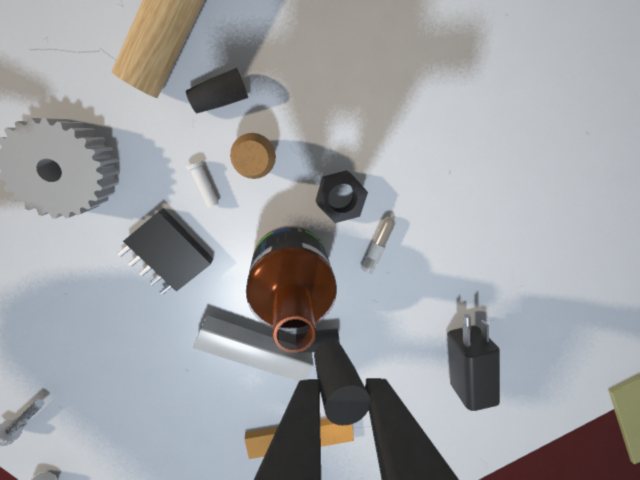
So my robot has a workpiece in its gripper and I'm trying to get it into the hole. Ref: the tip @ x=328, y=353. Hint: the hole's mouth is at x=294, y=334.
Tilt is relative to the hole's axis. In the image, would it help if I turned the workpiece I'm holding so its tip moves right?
Yes

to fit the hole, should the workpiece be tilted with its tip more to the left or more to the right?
right

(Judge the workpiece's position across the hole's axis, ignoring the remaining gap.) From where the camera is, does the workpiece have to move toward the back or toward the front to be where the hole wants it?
front

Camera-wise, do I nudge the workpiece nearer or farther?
nearer

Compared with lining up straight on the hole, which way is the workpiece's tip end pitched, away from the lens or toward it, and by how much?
Away from the lens, 2°

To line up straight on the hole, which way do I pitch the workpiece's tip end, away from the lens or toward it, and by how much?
Toward the lens, 2°

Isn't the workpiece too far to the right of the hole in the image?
Yes
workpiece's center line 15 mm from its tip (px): x=338, y=379
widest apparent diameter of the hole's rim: 36 px
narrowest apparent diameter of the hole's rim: 31 px
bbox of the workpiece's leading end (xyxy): [314, 340, 343, 367]
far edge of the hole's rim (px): x=296, y=349
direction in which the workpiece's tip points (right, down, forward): [-0.19, -0.27, 0.95]

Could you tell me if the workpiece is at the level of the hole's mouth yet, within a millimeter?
no
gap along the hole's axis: 9.0 mm
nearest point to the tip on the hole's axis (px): x=295, y=348
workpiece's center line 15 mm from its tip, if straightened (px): x=334, y=381
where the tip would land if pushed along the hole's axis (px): x=326, y=340
